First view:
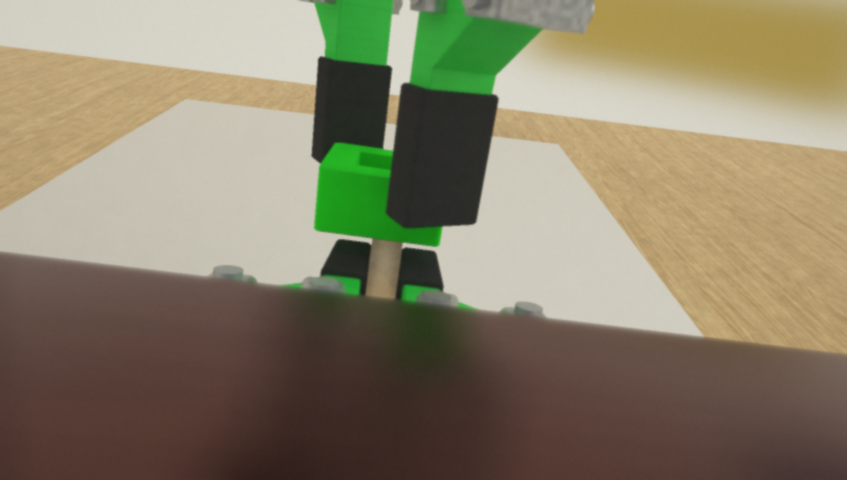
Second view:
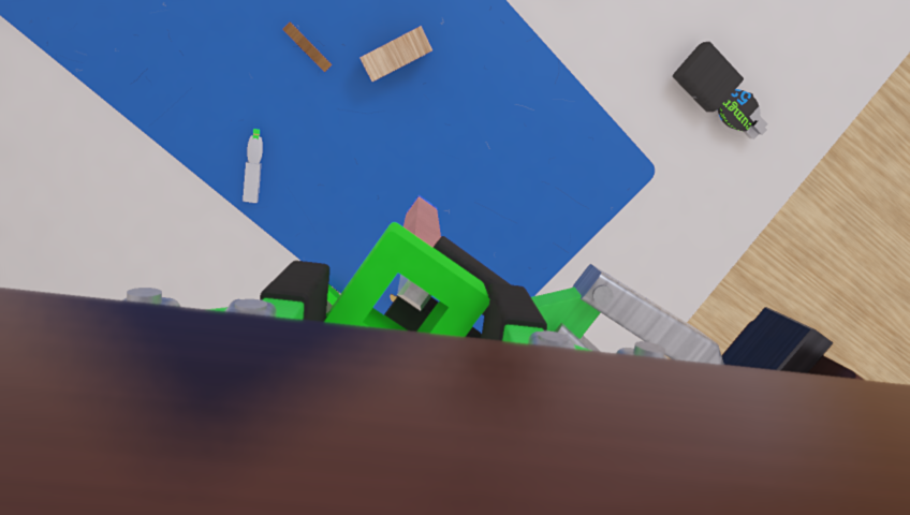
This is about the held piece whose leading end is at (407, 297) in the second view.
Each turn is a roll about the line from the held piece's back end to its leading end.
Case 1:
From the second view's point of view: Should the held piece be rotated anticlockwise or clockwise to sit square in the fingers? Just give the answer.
Anticlockwise
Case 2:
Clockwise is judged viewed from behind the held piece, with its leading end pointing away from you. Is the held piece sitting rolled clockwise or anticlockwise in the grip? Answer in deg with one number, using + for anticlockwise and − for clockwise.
-29
